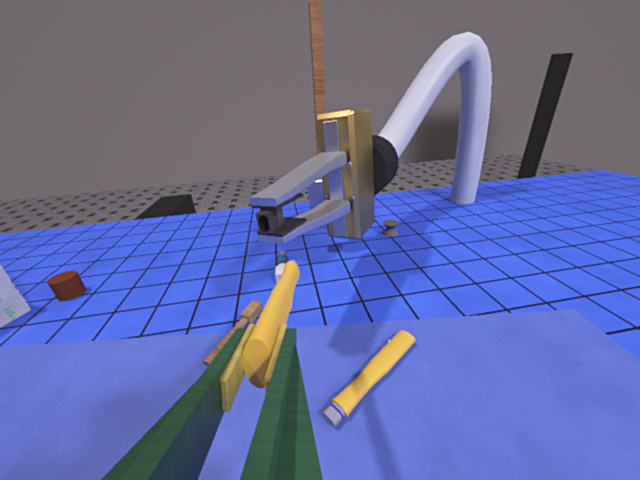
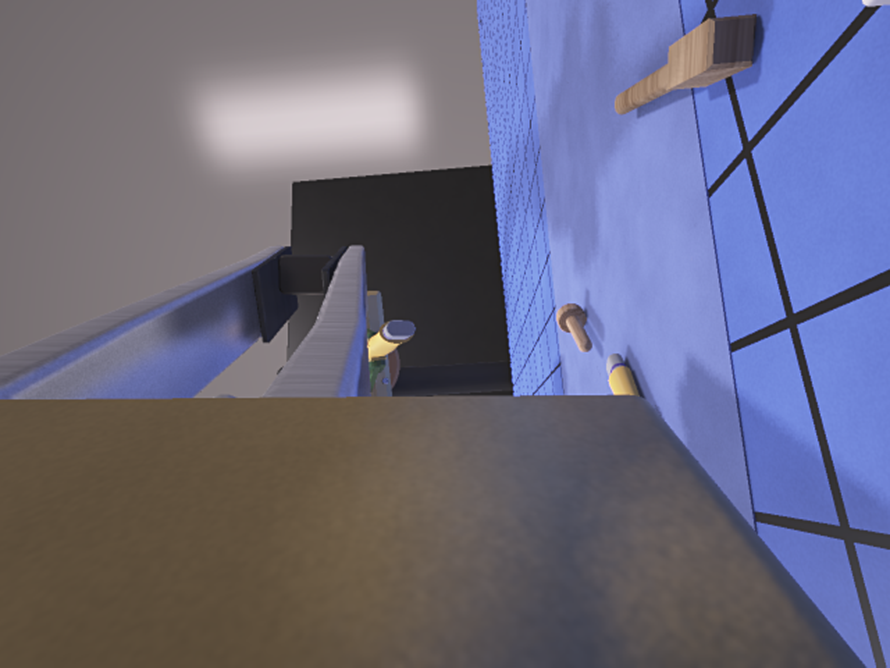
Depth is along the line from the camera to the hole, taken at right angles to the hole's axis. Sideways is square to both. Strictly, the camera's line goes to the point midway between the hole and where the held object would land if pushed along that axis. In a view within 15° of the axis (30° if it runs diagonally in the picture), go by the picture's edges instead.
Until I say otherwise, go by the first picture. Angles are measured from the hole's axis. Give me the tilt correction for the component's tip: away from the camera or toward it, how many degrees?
Toward the camera, 18°
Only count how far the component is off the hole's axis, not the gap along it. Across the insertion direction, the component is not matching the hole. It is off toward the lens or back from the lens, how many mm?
Back from the lens, 8 mm.
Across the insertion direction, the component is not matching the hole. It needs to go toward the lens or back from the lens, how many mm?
Toward the lens, 8 mm.
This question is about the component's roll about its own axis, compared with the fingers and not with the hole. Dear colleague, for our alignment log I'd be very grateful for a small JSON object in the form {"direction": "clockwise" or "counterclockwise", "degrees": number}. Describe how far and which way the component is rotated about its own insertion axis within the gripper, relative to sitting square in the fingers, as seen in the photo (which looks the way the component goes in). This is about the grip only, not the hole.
{"direction": "counterclockwise", "degrees": 6}
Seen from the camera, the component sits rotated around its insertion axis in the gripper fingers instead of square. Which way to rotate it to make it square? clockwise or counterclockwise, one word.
clockwise
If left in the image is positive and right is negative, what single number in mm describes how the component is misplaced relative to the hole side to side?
-33 mm
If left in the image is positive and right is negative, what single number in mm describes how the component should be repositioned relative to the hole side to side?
+33 mm
